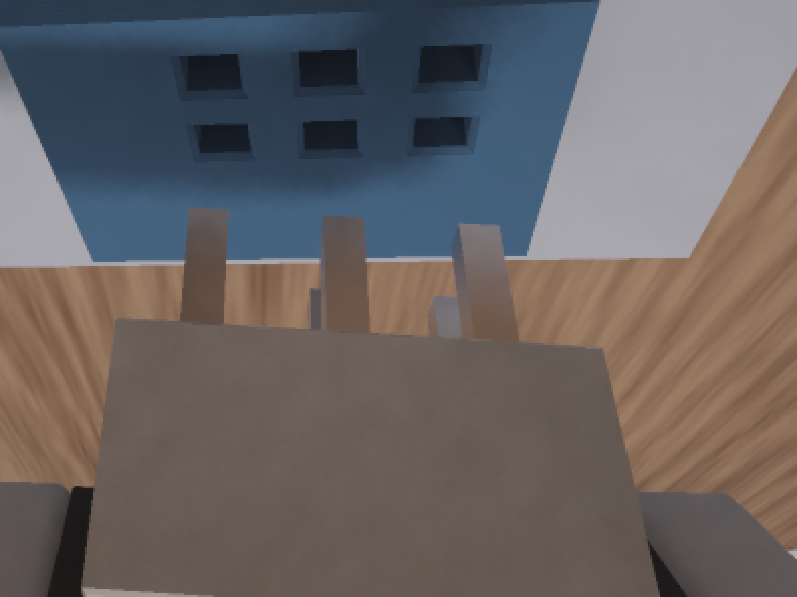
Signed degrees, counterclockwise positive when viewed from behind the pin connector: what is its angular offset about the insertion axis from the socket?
-8
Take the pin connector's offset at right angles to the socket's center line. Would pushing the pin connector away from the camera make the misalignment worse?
No
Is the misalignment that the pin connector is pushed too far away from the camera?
No
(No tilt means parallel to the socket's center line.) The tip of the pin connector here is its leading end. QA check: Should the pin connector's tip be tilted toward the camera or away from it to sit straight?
The tip should be tilted 7° toward the camera.
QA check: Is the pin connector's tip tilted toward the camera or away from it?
The tip is tilted 7° away from the camera.
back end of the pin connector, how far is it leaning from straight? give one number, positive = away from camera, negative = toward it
-7°
